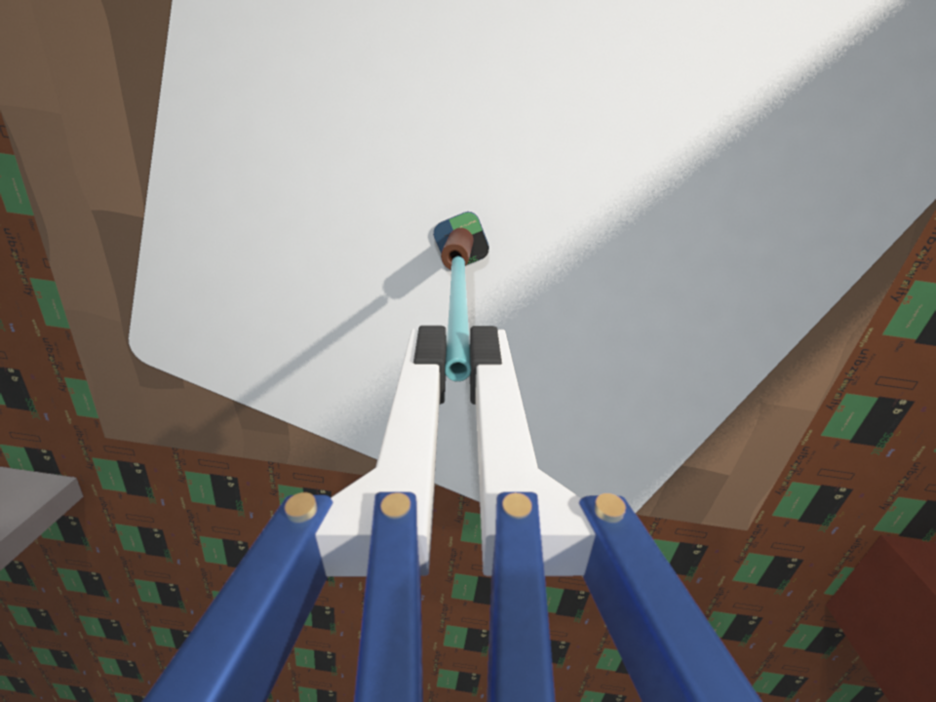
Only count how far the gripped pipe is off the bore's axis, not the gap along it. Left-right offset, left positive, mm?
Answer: -2.8 mm

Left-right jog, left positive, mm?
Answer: 2.8 mm

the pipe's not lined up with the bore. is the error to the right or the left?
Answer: to the right

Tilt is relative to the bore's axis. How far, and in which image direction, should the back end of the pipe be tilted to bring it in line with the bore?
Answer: 3° to the left

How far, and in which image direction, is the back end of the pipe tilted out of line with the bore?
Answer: 3° to the right

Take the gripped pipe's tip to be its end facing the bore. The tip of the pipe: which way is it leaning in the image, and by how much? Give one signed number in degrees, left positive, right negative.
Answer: 3°

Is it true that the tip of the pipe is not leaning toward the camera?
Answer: Yes

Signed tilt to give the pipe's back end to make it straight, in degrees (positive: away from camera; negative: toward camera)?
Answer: +6°

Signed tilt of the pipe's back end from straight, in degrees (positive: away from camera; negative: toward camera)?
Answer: -6°
